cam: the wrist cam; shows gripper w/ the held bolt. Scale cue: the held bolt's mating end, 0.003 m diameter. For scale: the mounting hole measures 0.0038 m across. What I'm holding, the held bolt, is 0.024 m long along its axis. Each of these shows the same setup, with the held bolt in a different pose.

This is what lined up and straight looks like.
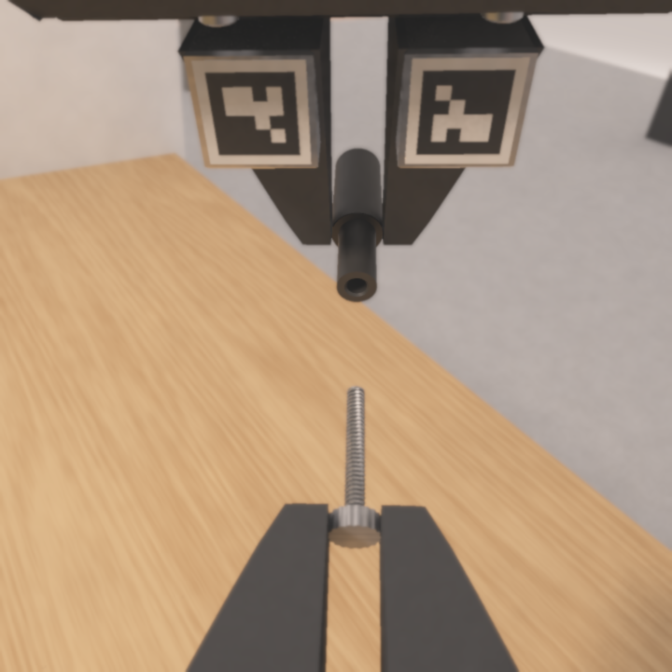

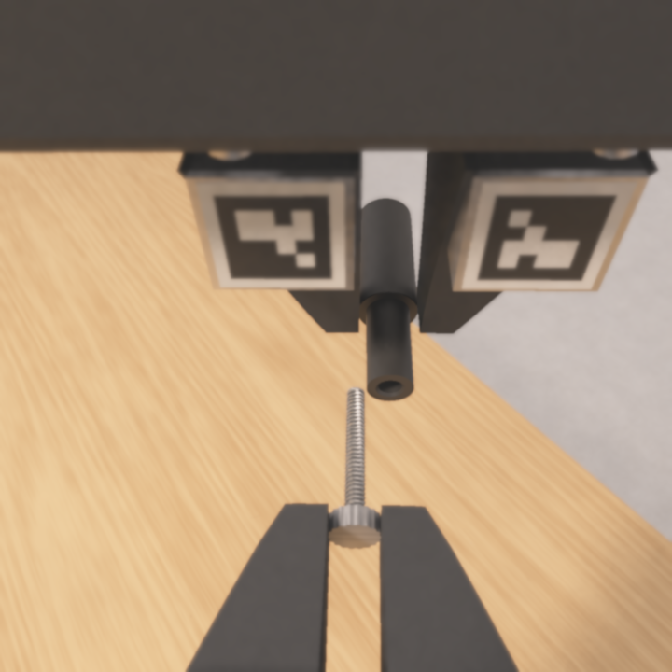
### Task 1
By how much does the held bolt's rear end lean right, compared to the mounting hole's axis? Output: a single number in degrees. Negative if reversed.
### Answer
0
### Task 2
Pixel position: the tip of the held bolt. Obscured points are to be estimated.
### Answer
x=355, y=392
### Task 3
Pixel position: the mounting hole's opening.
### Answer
x=390, y=388
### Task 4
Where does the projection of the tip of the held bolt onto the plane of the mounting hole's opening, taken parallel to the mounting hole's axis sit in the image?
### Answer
x=355, y=387

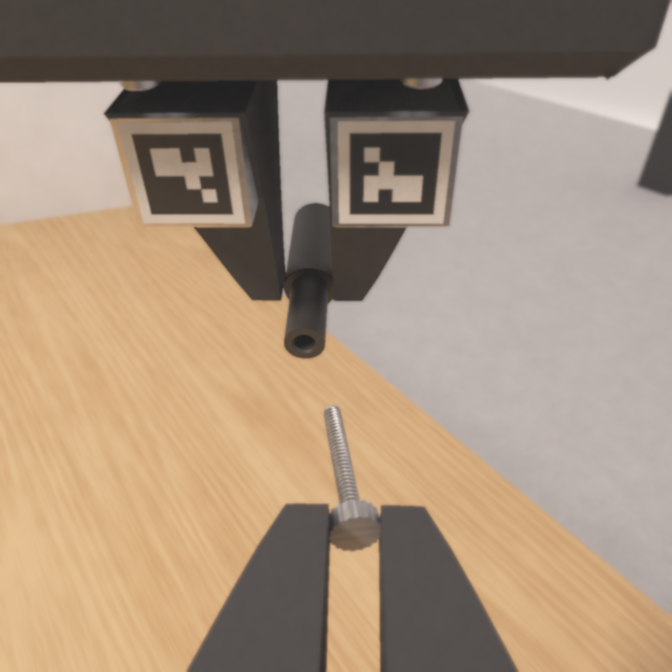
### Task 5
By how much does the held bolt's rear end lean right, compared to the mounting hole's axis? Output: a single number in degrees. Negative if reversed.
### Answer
9
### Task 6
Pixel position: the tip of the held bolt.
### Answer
x=331, y=411
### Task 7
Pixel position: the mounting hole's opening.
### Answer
x=304, y=344
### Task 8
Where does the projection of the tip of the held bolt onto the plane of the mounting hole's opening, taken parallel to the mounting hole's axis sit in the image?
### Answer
x=334, y=345

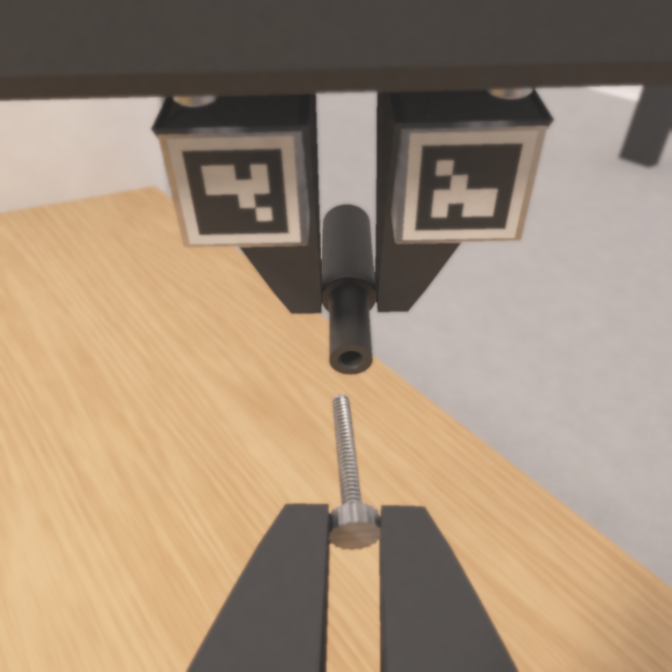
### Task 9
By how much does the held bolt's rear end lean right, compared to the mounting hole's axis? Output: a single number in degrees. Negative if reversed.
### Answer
4
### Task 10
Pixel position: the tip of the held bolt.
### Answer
x=340, y=400
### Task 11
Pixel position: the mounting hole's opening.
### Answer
x=350, y=360
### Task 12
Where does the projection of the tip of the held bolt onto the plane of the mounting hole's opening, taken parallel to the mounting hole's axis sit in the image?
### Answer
x=340, y=357
